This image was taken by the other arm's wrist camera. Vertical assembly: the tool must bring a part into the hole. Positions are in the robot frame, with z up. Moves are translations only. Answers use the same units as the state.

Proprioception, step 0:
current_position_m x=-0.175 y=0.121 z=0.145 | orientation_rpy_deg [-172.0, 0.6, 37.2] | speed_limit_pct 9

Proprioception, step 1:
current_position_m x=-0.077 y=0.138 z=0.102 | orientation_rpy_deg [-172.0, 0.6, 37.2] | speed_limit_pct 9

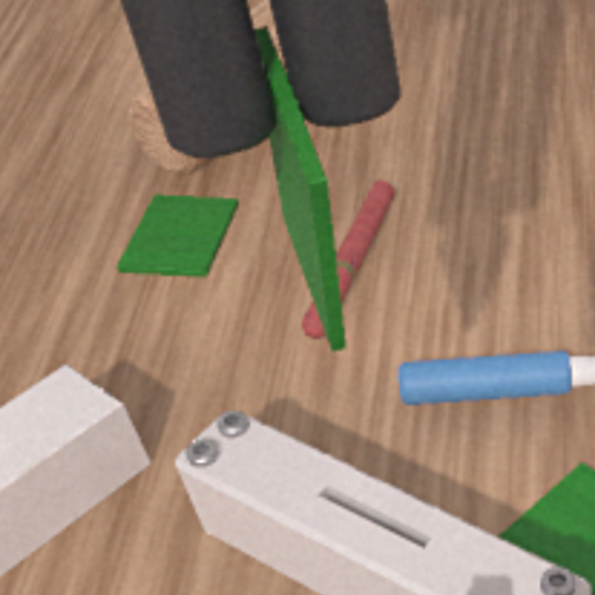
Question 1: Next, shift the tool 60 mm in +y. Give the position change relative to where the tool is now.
x=0.000 y=0.060 z=0.000
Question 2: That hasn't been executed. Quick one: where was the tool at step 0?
x=-0.175 y=0.121 z=0.145
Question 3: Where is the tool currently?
x=-0.077 y=0.138 z=0.102
